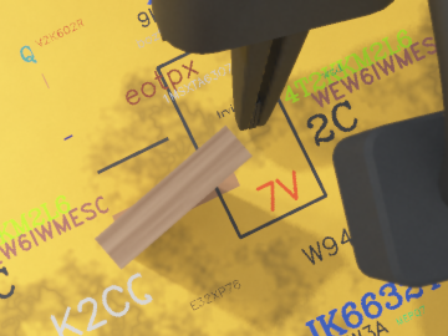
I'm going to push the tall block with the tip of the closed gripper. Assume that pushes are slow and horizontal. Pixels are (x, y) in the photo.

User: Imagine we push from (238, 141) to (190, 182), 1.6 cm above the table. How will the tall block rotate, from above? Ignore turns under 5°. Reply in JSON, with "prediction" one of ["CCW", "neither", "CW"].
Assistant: {"prediction": "neither"}
